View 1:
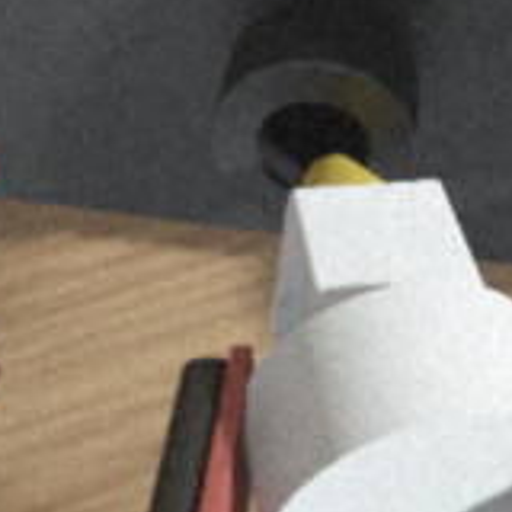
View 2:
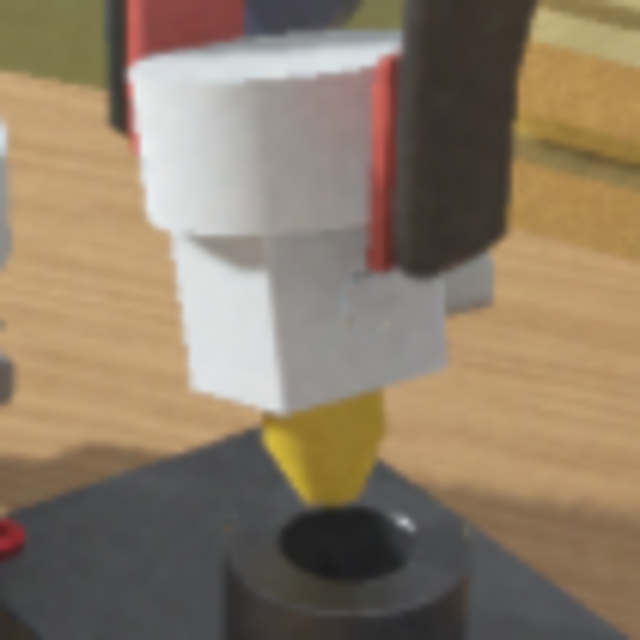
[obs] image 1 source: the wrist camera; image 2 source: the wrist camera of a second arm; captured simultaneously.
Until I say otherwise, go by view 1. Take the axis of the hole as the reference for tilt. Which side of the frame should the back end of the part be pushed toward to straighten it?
Left
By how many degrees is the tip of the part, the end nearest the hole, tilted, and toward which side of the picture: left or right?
16° to the left
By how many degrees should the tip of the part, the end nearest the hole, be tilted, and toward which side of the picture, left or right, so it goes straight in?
16° to the right
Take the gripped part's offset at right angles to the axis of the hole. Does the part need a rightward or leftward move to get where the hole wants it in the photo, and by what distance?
Leftward, 3 mm
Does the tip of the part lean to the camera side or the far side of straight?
It leans to the camera side, by 4°.
